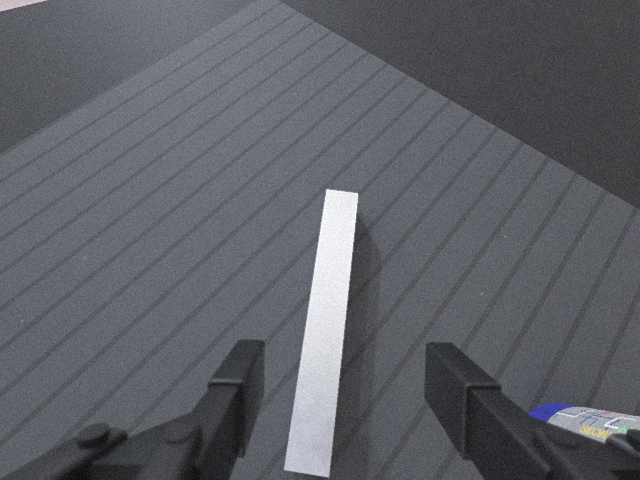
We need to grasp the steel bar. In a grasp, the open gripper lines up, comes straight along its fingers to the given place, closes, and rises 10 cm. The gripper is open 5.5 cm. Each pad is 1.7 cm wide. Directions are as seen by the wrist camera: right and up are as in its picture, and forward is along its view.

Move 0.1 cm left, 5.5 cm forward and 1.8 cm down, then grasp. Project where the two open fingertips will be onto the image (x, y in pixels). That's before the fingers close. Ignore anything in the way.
(282, 357) and (385, 358)

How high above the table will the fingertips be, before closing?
0.9 cm

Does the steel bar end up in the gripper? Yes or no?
Yes
